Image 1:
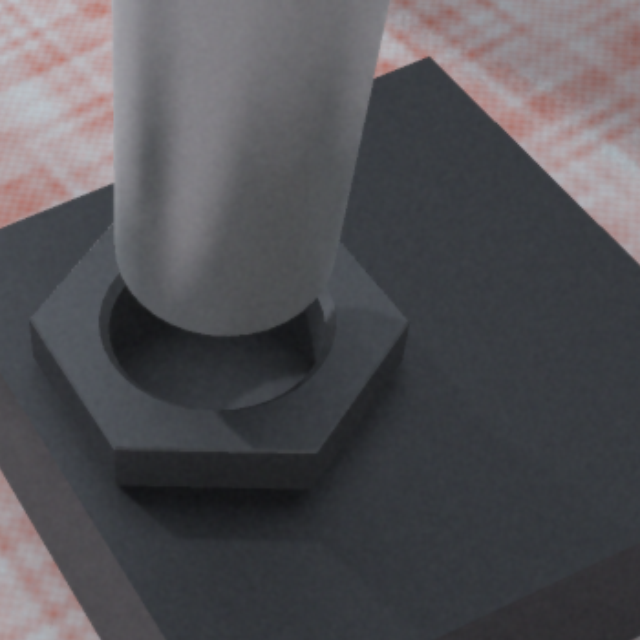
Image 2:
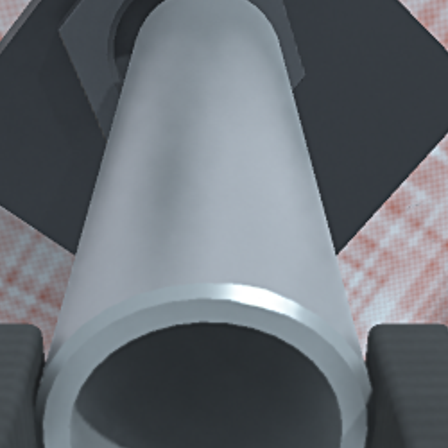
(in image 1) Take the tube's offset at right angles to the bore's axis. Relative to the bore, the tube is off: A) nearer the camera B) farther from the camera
B

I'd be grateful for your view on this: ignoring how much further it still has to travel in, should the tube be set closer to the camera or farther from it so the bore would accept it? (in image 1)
closer

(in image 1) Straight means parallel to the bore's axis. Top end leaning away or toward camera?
toward

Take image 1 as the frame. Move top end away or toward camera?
away

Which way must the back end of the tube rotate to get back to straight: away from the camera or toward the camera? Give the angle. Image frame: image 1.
Away from the camera, 9°

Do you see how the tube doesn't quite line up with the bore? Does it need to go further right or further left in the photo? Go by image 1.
It needs to go further left.

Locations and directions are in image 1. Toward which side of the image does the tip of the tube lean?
Left
